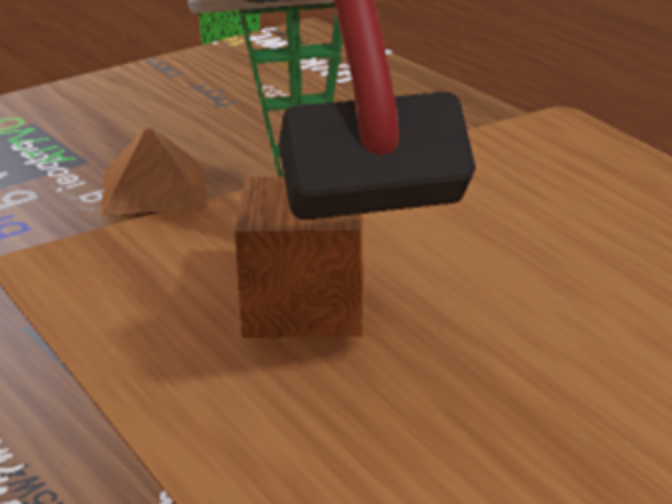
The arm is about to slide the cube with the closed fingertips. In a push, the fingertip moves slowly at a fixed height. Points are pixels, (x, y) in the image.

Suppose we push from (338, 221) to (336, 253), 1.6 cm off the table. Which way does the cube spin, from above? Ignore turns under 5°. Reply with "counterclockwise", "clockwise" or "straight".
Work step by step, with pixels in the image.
In the image, it goes mostly down.
The center of mass is at (302, 255). Projected to the push's height, it's at (303, 275).
The push's line passes right of the center of mass.
Pushing down, right of the center of mass, turns it clockwise.
Answer: clockwise
